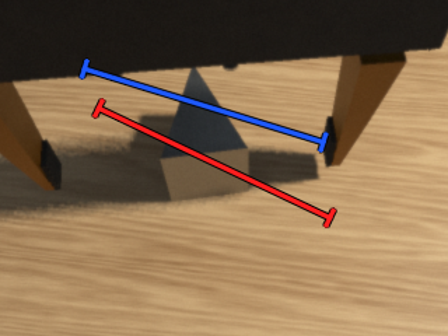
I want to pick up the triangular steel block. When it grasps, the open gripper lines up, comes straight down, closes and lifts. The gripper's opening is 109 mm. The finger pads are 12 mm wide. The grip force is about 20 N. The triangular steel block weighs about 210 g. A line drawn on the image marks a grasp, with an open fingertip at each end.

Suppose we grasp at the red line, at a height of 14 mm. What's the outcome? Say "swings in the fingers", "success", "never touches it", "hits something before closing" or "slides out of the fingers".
success
